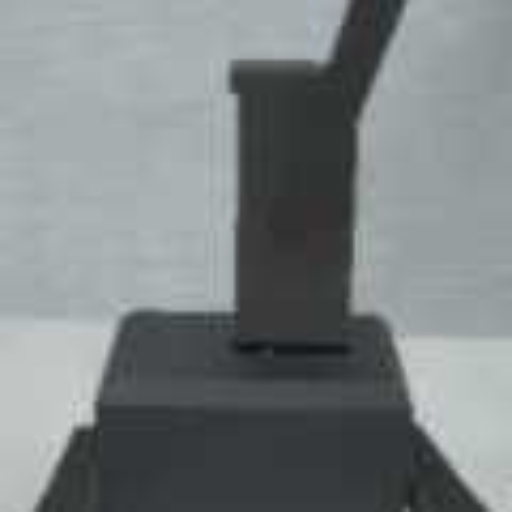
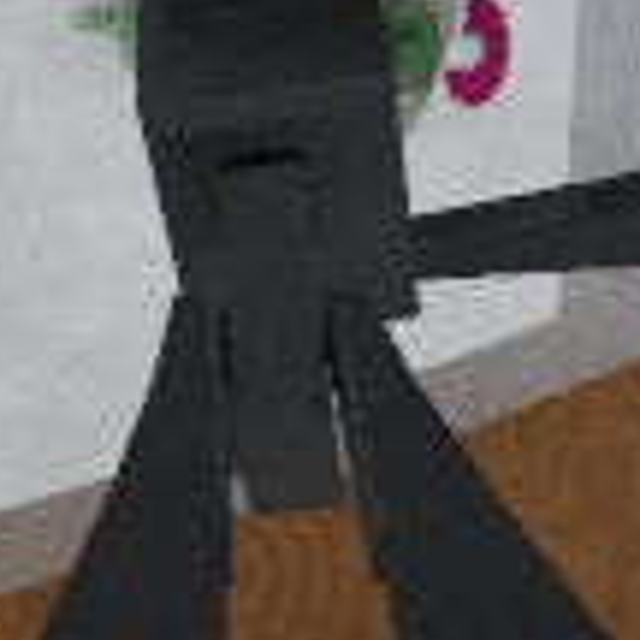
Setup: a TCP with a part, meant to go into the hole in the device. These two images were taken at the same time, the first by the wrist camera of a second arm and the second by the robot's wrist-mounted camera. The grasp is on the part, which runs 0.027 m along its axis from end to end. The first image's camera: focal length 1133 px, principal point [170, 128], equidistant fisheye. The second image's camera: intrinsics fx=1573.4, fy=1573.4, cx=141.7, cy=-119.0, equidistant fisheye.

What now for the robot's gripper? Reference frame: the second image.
It's lined up and straight, so slide it straight in.

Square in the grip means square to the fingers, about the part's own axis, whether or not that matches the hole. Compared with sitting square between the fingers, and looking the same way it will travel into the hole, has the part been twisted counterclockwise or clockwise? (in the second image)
counterclockwise

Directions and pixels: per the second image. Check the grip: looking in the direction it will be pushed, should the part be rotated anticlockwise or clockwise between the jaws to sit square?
It should be rotated clockwise between the jaws.

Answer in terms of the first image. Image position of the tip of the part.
[291, 332]

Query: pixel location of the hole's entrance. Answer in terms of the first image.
[290, 340]

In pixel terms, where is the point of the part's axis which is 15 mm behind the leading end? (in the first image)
[295, 188]

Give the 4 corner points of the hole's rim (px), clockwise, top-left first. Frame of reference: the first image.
[232, 326], [346, 327], [351, 354], [231, 353]

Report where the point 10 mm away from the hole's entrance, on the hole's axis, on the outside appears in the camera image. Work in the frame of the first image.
[293, 246]

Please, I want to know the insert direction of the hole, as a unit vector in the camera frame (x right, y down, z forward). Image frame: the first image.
[0.00, 0.98, 0.21]

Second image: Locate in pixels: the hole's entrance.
[270, 206]

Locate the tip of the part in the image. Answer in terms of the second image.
[270, 212]

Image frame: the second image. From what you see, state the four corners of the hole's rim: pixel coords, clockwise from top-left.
[218, 160], [303, 148], [319, 249], [239, 260]

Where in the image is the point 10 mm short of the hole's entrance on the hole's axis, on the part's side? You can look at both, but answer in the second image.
[277, 288]

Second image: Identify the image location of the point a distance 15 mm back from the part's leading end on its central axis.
[280, 341]

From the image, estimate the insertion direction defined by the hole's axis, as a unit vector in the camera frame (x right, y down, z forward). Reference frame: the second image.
[0.01, -0.50, 0.87]

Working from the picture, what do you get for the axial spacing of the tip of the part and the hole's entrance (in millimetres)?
0.8

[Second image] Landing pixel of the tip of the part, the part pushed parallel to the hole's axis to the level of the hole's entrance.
[269, 206]

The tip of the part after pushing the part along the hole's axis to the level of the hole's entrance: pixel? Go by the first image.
[290, 340]
